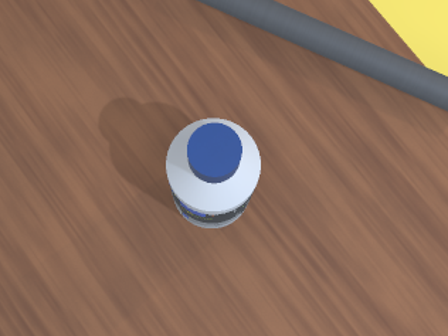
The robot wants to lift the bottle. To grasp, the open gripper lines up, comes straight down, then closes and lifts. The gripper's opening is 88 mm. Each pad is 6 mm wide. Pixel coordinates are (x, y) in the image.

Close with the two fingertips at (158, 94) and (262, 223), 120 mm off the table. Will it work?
Yes
